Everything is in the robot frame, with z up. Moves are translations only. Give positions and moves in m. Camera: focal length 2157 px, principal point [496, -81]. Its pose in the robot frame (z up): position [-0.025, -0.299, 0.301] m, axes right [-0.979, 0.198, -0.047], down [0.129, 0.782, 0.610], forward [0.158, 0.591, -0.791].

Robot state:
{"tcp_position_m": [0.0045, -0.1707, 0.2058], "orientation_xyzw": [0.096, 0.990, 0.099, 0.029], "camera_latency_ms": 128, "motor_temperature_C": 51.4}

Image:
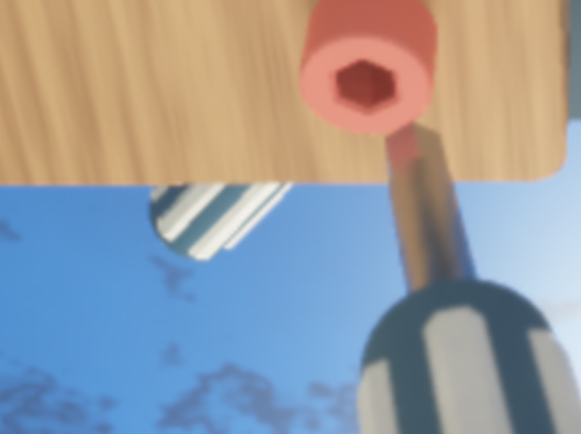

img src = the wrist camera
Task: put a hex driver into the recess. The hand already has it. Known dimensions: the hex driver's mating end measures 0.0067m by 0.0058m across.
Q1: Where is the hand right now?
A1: [0.0045, -0.1707, 0.2058]

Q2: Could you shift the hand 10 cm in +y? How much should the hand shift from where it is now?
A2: [0.0000, 0.1000, 0.0000]
